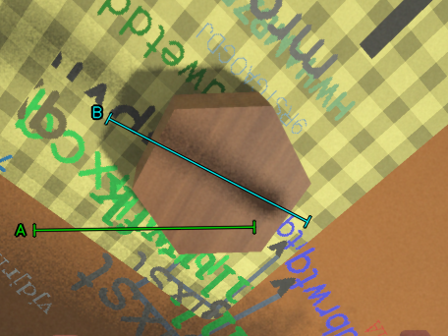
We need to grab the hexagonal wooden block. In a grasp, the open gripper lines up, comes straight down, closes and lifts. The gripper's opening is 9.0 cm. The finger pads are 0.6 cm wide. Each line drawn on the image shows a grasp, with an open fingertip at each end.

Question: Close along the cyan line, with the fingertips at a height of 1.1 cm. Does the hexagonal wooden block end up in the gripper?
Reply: Yes
